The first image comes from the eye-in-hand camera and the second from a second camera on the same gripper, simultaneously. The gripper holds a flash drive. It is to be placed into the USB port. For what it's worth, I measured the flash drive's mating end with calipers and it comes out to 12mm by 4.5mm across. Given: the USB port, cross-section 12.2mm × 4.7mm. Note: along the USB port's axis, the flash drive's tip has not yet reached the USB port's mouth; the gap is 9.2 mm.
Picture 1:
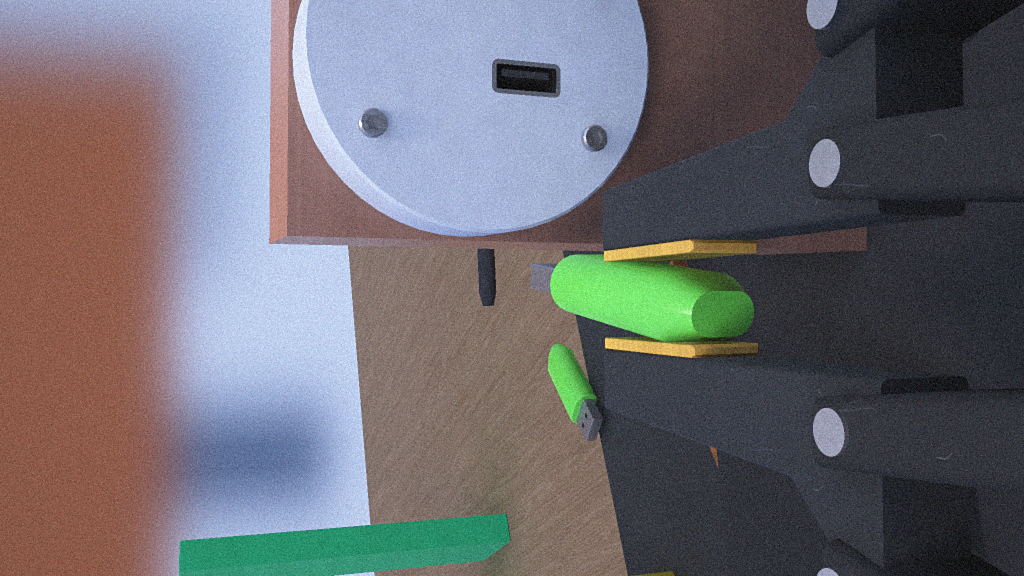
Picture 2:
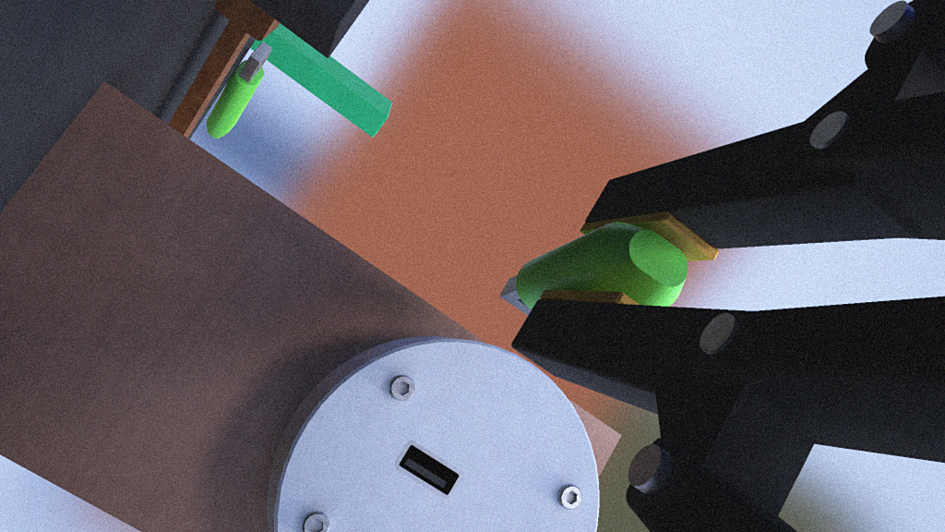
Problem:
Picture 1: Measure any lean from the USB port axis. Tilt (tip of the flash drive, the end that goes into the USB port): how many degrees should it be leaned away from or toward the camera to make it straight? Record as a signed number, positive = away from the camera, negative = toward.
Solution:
1.8°
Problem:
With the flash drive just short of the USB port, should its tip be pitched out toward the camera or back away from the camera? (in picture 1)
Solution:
Back away from the camera
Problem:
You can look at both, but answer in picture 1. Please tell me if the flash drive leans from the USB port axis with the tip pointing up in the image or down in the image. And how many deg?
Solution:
Up, 7.0 deg
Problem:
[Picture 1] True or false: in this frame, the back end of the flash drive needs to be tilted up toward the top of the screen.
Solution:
True
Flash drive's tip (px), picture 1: (560, 275)
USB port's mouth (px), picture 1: (526, 78)
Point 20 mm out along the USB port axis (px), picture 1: (568, 53)
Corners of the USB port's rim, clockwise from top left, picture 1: (496, 63), (556, 68), (556, 93), (496, 88)
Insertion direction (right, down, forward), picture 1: [-0.34, -0.01, 0.94]
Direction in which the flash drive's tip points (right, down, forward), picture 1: [-0.40, -0.12, 0.91]
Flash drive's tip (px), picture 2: (528, 303)
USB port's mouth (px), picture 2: (429, 470)
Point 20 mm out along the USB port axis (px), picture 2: (459, 490)
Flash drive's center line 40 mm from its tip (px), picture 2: (628, 268)
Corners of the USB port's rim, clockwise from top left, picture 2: (411, 444), (459, 474), (447, 495), (398, 465)
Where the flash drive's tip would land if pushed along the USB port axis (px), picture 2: (511, 303)
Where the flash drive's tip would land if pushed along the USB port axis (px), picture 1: (541, 275)
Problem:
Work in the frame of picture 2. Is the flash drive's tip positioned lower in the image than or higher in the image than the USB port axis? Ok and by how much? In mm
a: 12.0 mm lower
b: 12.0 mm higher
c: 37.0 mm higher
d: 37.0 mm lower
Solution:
c
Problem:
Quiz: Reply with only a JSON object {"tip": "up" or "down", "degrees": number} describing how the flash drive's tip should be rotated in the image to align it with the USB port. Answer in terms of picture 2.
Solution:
{"tip": "up", "degrees": 7.0}
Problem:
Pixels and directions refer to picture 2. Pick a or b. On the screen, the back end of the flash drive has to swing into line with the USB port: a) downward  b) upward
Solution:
a
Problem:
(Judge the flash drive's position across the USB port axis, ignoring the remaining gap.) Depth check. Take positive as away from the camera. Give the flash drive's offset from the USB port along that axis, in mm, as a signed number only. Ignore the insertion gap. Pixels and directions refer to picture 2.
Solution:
+7.9
